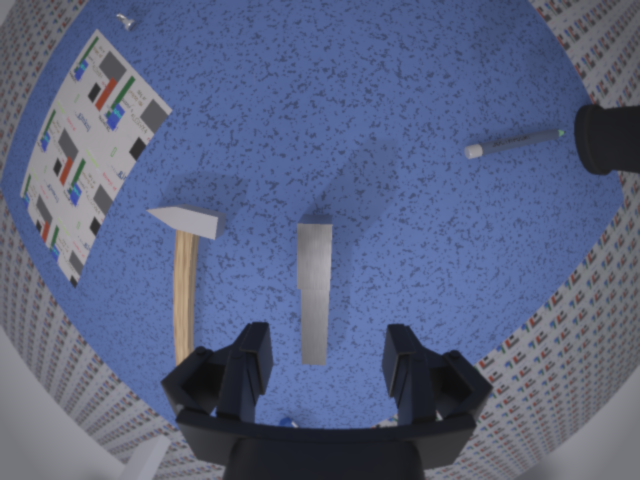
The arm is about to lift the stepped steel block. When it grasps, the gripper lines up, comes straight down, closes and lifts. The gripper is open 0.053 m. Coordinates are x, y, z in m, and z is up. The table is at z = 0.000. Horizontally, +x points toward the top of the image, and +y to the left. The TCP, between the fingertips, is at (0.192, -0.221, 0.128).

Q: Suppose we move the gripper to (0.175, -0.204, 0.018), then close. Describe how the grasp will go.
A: It's held firmly, and lifts cleanly.

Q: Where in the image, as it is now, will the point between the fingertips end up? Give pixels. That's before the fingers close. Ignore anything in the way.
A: (309, 284)
